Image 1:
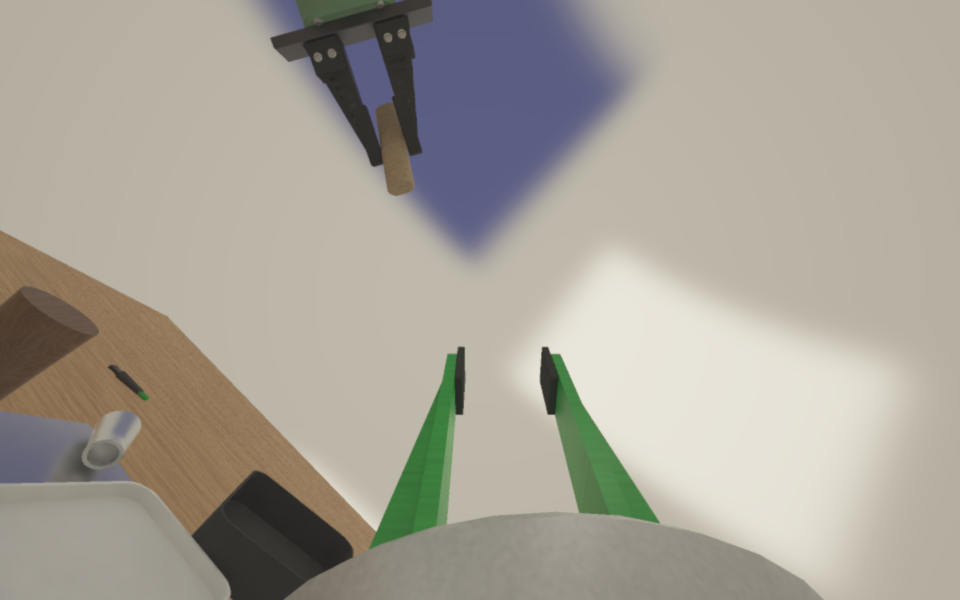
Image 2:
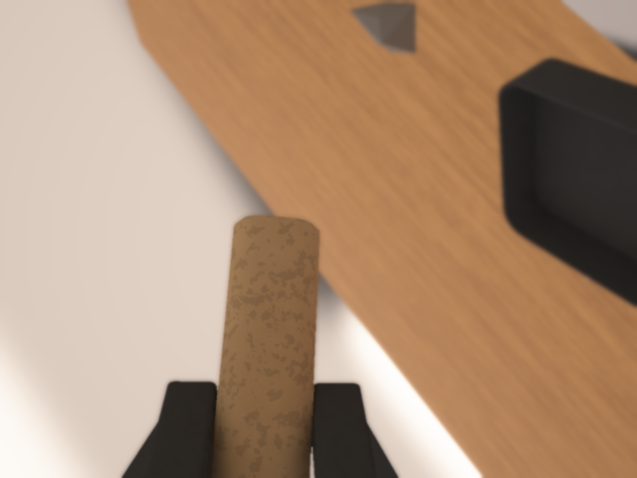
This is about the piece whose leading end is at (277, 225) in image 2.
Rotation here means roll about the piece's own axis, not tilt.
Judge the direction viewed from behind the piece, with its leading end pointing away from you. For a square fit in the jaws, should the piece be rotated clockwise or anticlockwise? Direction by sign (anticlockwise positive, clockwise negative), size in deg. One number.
4
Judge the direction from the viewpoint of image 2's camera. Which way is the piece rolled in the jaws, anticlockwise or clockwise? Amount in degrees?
4 degrees clockwise
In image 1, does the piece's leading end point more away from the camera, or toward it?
toward
